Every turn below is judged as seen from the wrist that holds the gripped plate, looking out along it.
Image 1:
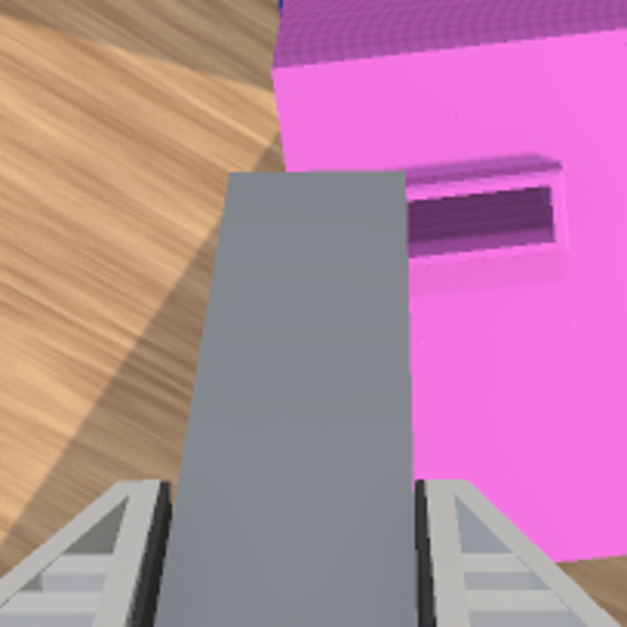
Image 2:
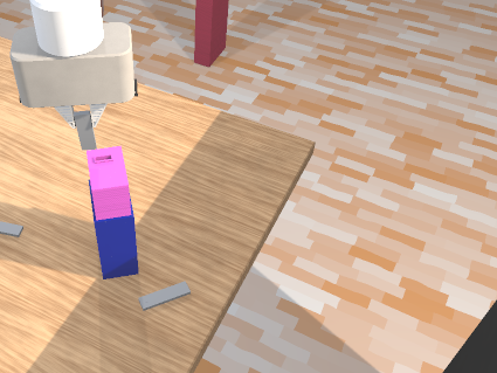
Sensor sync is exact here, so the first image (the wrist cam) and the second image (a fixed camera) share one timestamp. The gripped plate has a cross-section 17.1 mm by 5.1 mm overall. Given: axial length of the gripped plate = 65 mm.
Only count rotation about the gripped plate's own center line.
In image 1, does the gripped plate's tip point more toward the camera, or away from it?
Away
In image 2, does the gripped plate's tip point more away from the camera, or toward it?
Away
